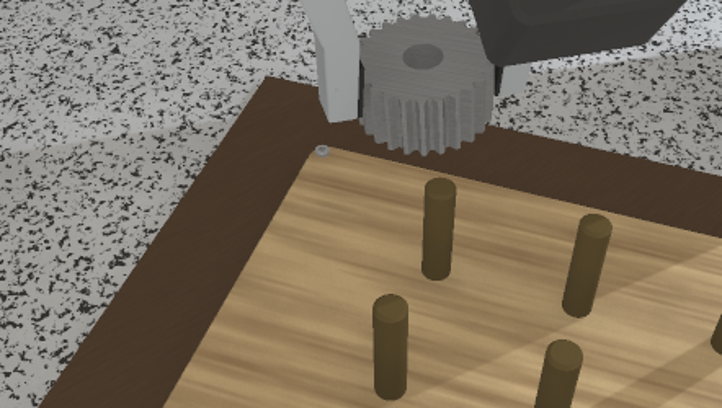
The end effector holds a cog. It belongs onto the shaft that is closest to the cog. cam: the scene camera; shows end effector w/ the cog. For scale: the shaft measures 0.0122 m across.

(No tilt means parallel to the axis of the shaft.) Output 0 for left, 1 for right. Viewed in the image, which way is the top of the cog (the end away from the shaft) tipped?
0
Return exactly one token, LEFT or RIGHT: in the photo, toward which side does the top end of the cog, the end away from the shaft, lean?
LEFT
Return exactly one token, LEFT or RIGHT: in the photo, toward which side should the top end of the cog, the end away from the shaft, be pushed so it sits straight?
RIGHT
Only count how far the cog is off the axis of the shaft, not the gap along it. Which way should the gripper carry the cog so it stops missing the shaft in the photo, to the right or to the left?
It should carry it to the right.
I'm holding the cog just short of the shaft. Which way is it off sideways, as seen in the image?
Left.
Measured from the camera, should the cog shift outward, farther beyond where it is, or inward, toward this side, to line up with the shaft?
Outward
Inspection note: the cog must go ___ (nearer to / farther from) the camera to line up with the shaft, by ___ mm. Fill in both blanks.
Farther from, 2.0 mm
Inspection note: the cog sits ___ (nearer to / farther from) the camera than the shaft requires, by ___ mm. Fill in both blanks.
Nearer to, 2.0 mm
